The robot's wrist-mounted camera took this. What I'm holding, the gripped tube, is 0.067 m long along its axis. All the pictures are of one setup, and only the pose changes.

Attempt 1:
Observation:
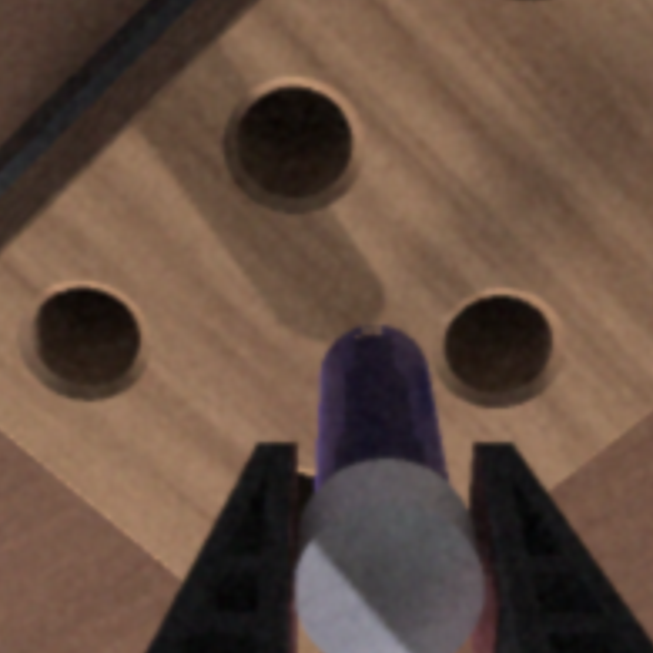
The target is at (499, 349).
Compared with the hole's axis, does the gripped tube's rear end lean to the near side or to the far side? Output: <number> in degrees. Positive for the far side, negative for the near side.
-11
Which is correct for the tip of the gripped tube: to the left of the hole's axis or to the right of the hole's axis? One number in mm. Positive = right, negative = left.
-16.4
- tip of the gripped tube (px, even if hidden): (374, 374)
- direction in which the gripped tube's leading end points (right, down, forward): [0.02, -0.31, 0.95]

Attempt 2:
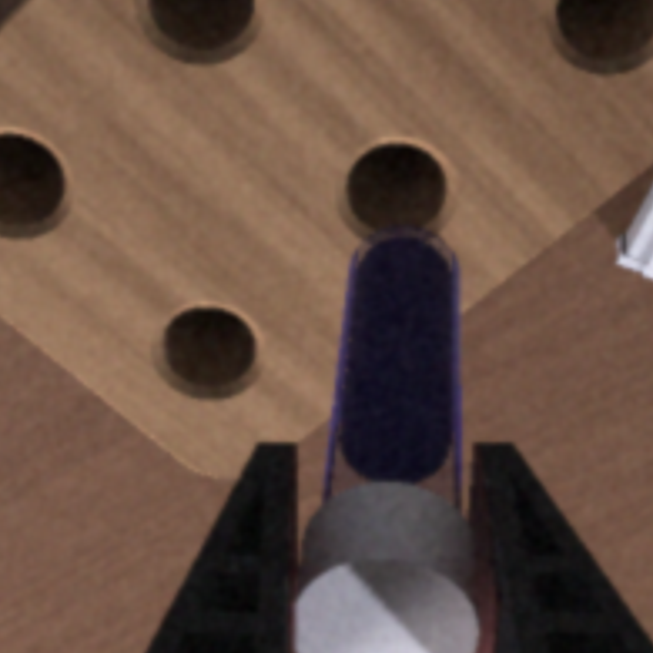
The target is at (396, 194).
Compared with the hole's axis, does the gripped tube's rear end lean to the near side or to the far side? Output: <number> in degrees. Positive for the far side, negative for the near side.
-1
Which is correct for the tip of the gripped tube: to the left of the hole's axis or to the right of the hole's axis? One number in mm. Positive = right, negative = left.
+0.4
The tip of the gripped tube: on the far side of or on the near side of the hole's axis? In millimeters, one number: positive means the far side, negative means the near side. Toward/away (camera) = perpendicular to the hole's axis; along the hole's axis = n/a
-3.6
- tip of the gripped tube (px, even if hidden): (404, 272)
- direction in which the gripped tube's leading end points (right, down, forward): [0.07, -0.56, 0.83]

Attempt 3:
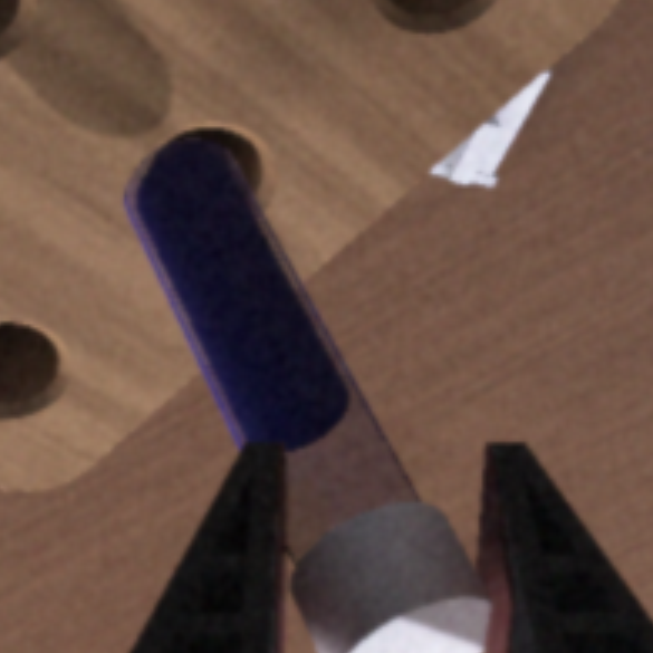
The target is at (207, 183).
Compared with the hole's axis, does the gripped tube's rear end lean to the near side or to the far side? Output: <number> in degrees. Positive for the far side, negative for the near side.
+9
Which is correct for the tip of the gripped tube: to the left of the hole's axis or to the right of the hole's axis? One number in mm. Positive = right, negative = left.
-3.2
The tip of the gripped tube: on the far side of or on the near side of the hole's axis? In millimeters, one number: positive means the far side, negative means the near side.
-6.5
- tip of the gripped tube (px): (178, 181)
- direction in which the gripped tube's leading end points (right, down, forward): [-0.38, -0.73, 0.56]

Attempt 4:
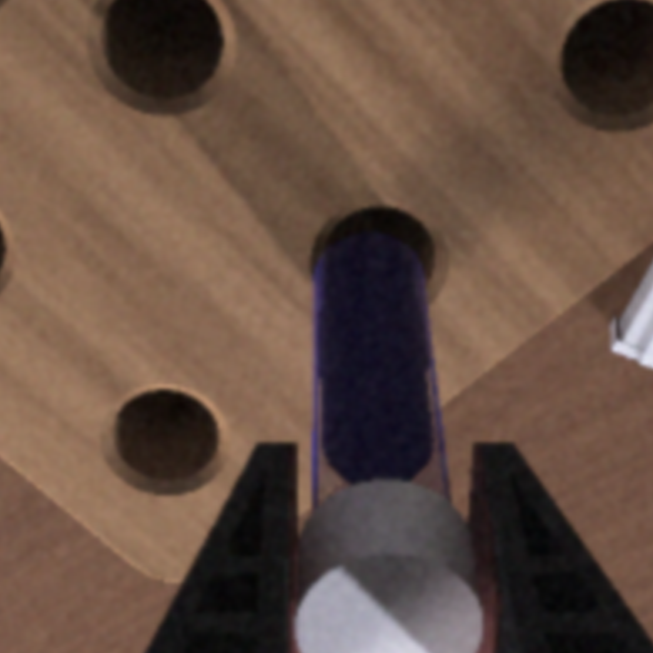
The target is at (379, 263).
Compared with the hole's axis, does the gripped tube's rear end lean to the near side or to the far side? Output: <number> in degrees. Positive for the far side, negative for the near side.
+2
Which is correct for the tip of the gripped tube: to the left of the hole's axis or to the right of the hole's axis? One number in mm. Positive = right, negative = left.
-1.5
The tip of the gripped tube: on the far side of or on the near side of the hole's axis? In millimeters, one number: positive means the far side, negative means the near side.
+1.1
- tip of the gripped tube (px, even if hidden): (368, 279)
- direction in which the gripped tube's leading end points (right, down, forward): [0.00, -0.54, 0.84]

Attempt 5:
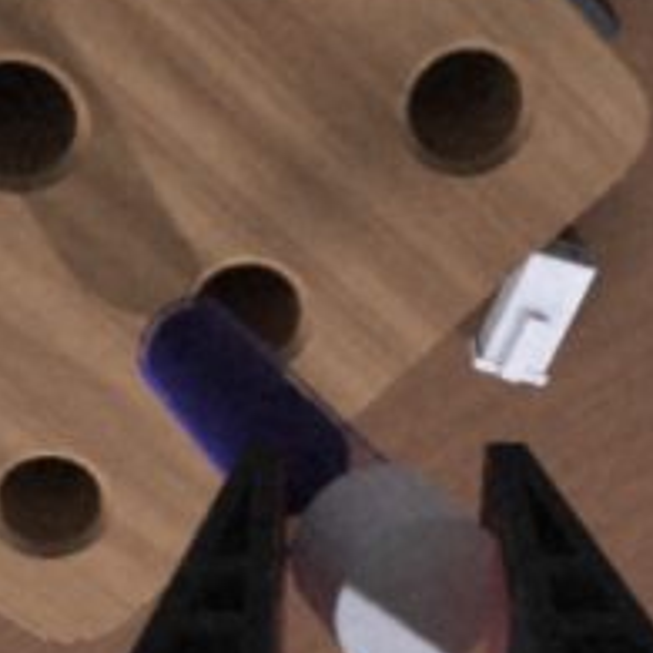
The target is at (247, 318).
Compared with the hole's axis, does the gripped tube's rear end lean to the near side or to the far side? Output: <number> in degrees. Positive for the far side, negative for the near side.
-5
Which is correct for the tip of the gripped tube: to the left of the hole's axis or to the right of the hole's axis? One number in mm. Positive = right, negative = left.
-7.8
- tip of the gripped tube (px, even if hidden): (188, 347)
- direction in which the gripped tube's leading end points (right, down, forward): [-0.38, -0.38, 0.85]

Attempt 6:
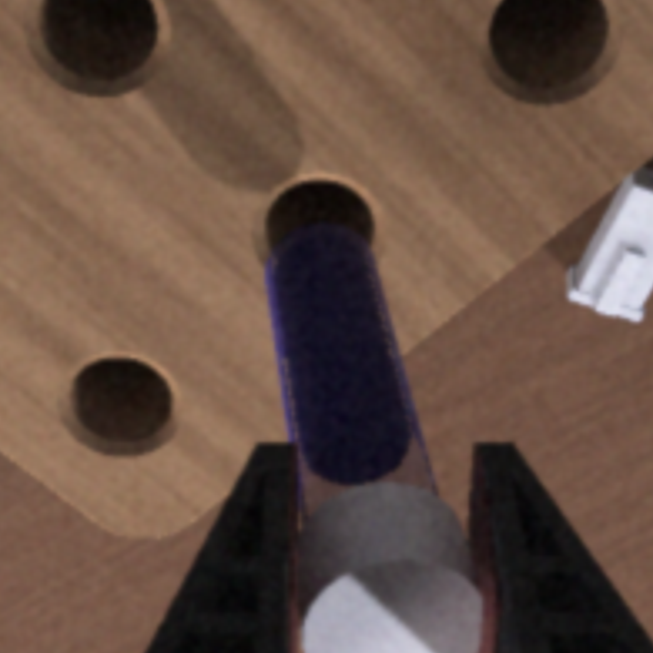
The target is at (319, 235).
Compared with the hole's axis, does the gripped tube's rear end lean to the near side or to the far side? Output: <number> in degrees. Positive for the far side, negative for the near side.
0
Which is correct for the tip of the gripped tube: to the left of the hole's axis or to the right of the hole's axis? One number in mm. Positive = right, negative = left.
0.0
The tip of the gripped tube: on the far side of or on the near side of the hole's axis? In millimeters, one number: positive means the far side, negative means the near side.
0.0
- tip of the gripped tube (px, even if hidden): (319, 269)
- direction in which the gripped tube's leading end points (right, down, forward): [-0.10, -0.56, 0.82]

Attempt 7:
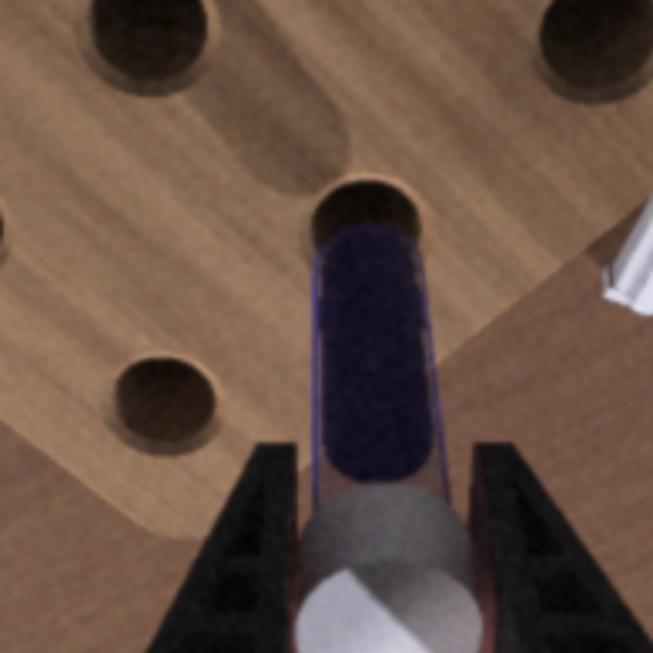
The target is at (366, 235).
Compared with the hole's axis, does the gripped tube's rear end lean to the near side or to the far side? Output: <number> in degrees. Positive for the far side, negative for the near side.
0
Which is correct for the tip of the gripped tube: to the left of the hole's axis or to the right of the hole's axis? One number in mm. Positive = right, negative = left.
0.0
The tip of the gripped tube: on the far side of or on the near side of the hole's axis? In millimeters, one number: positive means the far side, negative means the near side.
0.0
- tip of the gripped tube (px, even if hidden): (368, 268)
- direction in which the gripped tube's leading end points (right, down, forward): [0.00, -0.57, 0.82]

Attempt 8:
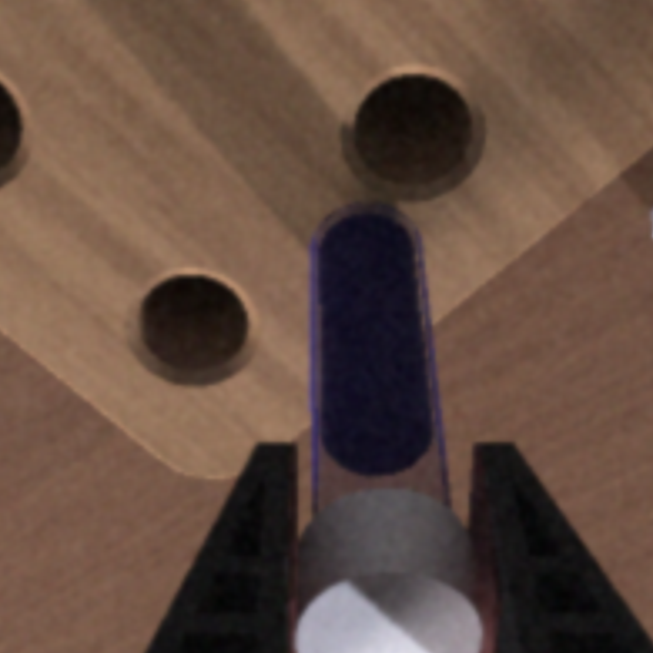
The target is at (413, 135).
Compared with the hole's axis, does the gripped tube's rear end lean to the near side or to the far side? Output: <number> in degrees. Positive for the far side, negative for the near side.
+5
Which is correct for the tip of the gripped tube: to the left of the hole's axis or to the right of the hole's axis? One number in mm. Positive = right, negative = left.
-7.0
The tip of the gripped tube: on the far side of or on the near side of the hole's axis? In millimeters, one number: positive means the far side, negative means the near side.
+13.0
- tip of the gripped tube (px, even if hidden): (366, 247)
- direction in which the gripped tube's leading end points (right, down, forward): [0.00, -0.61, 0.79]
